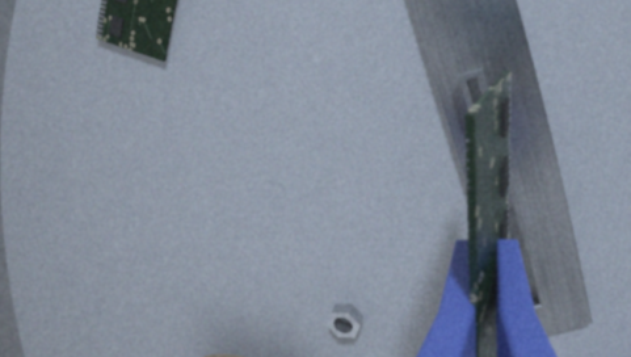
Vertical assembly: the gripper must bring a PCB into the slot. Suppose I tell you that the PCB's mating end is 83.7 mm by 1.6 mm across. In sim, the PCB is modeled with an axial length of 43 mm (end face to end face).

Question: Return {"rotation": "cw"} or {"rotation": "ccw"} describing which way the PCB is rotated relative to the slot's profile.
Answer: {"rotation": "cw"}
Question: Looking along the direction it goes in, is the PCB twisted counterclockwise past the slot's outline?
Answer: No.
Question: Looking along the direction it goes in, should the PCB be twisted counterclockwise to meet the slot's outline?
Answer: Yes.
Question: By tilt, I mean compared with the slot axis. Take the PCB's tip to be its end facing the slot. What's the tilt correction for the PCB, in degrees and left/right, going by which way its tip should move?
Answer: 10° left
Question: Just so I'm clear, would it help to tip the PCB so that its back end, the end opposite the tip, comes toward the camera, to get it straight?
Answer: Yes
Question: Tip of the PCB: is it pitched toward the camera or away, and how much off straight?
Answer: Toward, 2°
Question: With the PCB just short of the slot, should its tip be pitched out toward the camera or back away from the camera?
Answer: Back away from the camera
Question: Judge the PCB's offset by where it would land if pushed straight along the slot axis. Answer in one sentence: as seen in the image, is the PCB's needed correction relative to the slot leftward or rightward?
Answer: Its needed correction is rightward.
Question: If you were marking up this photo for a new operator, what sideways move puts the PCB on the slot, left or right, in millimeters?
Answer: Right, 1 mm
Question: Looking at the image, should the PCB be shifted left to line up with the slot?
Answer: No
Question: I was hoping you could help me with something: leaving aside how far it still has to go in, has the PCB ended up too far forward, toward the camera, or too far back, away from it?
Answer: forward
